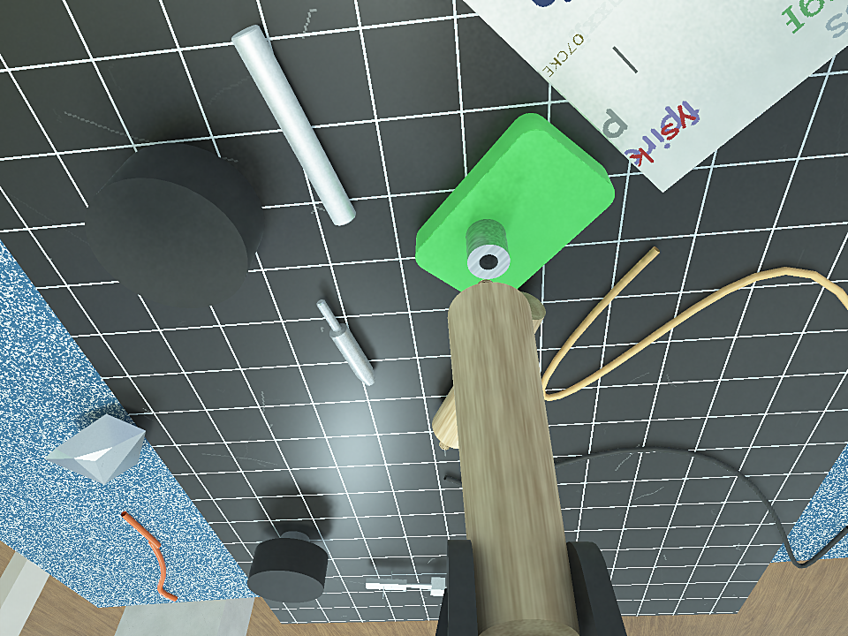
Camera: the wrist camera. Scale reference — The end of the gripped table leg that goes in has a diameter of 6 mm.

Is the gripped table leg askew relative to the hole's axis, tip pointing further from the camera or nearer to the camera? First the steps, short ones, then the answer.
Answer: If it were straight, the gripped table leg would be seen about 39° from end-on
It's seen about 34° from end-on
Its tail end leans 39 - 34 = 5° nearer to the camera, so its tip points further from the camera
So: Further

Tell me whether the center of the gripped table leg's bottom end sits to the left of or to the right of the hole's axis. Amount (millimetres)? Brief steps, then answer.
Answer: Tip at x=485, y=286, hole at x=488, y=262
Gap along the axis ≈ 23.5 mm
Pushed straight in, it lands at x=481, y=243
Its miss has a component of 5.3 px to the left
Scale that way ≈ 2.9 px/mm
Offset = 5.3 / 2.9 = 1.8 mm
So: Left, 1.8 mm

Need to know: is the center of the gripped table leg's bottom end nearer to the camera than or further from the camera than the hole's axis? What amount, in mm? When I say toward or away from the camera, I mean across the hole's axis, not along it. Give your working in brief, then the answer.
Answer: Tip at x=485, y=286, hole at x=488, y=262
Gap along the axis ≈ 23.5 mm
Pushed straight in, it lands at x=481, y=243
Its miss has a component of 19.2 px nearer to the camera
Scale that way ≈ 2.35 px/mm
Offset = 19.2 / 2.35 = 8.2 mm
So: Nearer, 8.2 mm

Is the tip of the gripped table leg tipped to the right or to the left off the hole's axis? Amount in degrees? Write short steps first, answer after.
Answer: Tip at x=485, y=286
50 mm back along its center line: x=499, y=403
If it were straight, that would be at x=498, y=414
The difference has a component of 2.4 px to the right
At about 4.14 px/mm, that's 2.4 / 4.14 = 0.6 mm
Its tail end leans asin(0.6 / 50) = 1° that way, so its tip points to the left
So: Left, 1°
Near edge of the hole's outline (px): x=487, y=254
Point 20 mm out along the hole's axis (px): x=492, y=298
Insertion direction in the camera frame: [0.02, -0.67, 0.74]
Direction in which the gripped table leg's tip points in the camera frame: [0.02, -0.61, 0.80]
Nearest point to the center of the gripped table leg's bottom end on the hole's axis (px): x=493, y=305
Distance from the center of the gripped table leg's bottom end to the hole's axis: 8.4 mm
